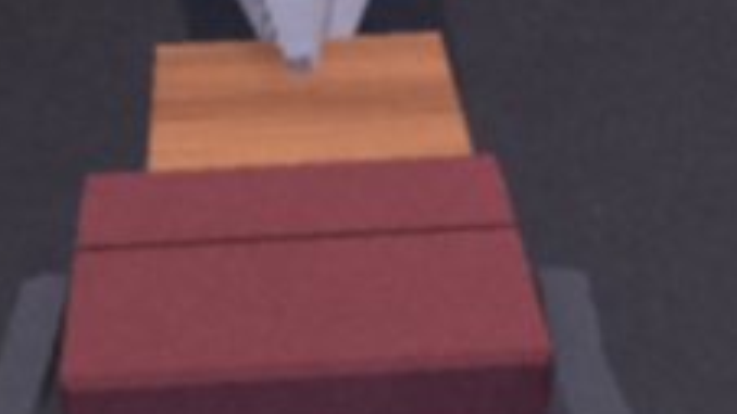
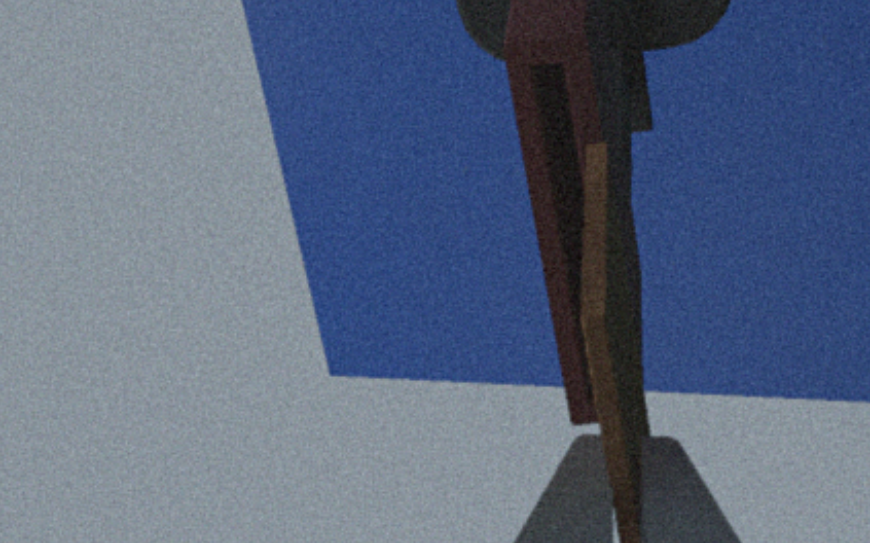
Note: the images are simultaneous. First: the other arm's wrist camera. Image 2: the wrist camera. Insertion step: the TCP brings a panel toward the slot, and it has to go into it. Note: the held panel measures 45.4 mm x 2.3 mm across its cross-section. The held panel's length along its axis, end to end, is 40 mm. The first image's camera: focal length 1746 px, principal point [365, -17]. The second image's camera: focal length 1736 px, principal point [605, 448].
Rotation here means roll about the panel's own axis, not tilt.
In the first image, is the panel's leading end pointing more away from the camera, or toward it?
toward
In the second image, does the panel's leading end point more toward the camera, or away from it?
away
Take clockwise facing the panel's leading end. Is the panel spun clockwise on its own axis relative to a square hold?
yes
